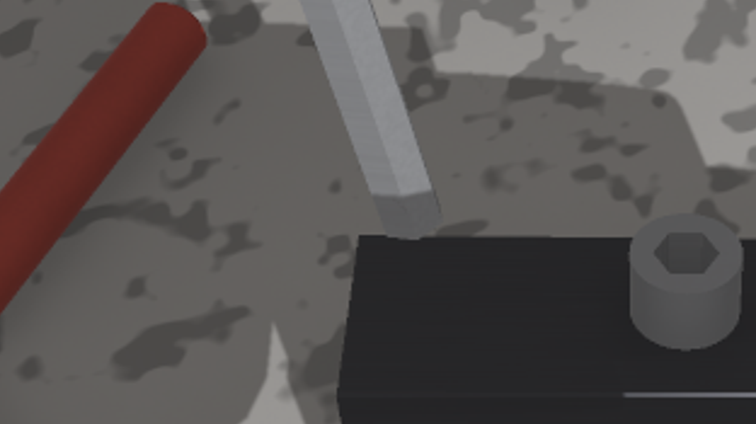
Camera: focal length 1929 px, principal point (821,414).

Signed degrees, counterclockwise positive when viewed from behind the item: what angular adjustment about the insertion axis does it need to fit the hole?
+17

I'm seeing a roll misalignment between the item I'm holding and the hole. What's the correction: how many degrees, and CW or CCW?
17° CCW

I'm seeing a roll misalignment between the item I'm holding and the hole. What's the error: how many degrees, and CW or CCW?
17° CW

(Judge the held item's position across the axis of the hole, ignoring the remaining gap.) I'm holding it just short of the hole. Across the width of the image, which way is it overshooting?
To the left.

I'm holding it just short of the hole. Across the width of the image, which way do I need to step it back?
To the right.

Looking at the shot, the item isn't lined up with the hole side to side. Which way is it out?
Left

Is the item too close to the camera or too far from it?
Too close

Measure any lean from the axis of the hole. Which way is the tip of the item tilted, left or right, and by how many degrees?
Right, 9 degrees
